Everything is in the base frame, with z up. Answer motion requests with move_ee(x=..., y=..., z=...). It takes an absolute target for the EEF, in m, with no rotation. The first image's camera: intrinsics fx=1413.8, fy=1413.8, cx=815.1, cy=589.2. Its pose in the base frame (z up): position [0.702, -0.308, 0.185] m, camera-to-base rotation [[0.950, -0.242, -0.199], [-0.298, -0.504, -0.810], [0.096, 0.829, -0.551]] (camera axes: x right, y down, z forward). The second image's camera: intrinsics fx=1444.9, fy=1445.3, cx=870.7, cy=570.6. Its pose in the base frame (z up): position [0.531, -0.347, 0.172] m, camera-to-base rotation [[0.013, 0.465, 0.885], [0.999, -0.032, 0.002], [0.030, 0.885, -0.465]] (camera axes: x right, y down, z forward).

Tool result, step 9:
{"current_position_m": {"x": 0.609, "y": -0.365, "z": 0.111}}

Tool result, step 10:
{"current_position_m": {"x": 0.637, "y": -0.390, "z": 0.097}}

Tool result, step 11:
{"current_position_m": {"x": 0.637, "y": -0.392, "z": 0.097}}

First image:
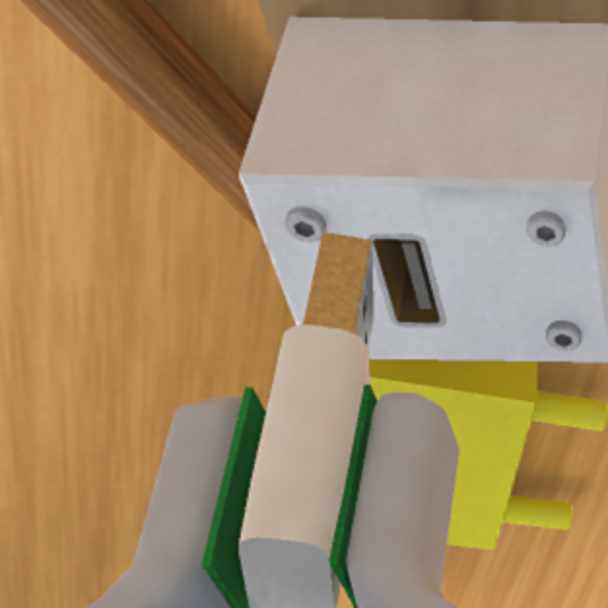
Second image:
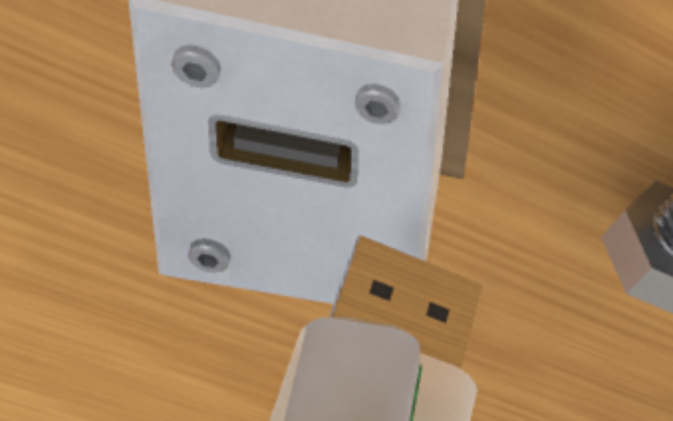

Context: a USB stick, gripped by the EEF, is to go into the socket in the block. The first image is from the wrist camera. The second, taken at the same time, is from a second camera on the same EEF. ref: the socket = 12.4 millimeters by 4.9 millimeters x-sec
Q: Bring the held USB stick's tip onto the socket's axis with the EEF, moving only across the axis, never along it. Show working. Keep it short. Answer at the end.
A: Now at {"x": 0.637, "y": -0.392, "z": 0.097}
Move by {"x": -0.004, "y": -0.013, "z": 0.000}
x: 0.637 - 0.004 = 0.633
y: -0.392 - 0.013 = -0.405
z: 0.097 + 0.000 = 0.097
So: move_ee(x=0.633, y=-0.405, z=0.097)
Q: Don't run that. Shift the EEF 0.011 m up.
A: move_ee(x=0.637, y=-0.392, z=0.108)
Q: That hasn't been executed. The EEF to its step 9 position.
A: move_ee(x=0.609, y=-0.365, z=0.111)
